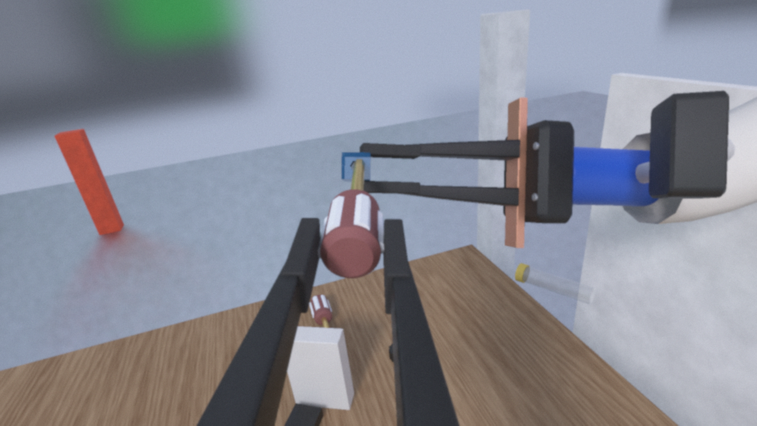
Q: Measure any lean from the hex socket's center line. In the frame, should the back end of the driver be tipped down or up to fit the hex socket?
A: up

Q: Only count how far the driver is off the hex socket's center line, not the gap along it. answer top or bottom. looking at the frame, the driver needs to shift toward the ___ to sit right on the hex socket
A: bottom

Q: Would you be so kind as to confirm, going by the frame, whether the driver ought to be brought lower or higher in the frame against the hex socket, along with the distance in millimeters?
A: Lower, 1.5 mm

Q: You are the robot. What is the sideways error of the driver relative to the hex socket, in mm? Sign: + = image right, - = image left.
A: +2.4 mm

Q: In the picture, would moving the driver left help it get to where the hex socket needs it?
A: Yes
